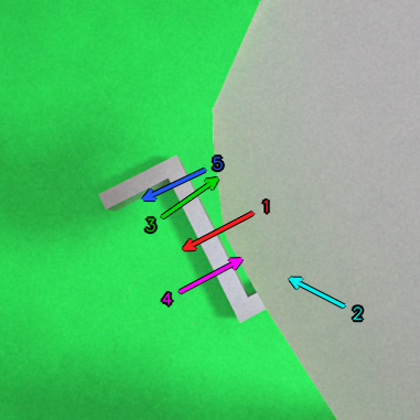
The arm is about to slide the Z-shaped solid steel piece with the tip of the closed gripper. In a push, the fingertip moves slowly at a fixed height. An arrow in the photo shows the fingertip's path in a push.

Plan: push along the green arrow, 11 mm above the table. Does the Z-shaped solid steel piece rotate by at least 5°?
Yes
